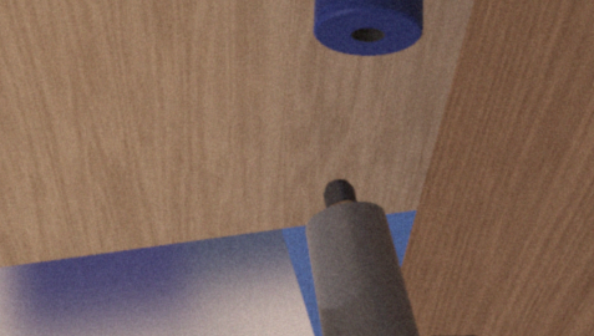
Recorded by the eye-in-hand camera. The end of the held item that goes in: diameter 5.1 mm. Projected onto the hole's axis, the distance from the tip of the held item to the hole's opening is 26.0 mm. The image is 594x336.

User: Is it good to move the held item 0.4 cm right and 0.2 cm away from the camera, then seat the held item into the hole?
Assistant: Not yet. Swing the held item's back end 12 degrees left and 18 degrees away from the camera, pivoting on its tip. Then make that move, and push it straight in.
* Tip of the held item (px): [337, 185]
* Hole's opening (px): [367, 35]
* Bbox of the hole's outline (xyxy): [350, 27, 384, 42]
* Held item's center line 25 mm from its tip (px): [369, 329]
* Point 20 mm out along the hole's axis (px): [365, 152]
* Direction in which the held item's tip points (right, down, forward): [-0.17, -0.90, 0.40]
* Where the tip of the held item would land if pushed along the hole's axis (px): [341, 30]
